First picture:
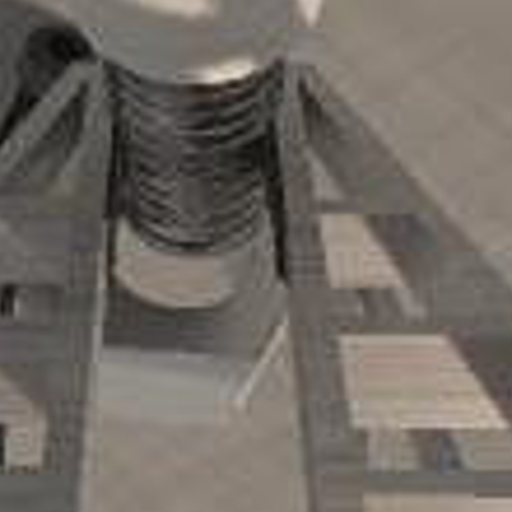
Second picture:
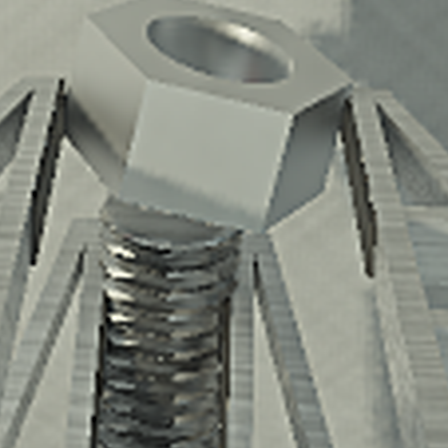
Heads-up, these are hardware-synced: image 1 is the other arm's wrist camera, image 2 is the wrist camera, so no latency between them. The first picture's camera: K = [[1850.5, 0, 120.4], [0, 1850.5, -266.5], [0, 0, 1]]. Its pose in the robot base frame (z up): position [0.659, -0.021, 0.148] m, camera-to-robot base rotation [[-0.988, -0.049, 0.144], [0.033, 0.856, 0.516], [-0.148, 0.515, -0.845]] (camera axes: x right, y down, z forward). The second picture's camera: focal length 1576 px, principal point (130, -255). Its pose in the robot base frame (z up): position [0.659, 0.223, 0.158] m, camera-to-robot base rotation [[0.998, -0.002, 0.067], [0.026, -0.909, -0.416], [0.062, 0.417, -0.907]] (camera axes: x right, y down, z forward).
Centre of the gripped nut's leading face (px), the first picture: (176, 228)
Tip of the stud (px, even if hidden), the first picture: (192, 186)
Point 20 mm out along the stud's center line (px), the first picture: (192, 294)
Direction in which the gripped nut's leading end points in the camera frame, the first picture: [0.15, -0.70, -0.70]
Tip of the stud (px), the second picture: (172, 206)
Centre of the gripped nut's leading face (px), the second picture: (189, 162)
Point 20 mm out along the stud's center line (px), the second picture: (183, 34)
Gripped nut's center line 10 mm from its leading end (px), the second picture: (211, 78)
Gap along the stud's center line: 0.0057 m
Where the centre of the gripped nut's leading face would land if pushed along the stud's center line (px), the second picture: (186, 211)
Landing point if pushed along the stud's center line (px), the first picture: (176, 196)
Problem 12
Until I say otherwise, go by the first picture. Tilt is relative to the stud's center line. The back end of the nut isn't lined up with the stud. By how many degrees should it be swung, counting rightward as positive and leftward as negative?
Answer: +10.3°
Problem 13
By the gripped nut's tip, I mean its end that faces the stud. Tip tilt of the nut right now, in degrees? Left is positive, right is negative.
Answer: -10.3°
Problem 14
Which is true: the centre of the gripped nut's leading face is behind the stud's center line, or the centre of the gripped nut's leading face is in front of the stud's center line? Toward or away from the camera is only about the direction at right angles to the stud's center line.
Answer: In front
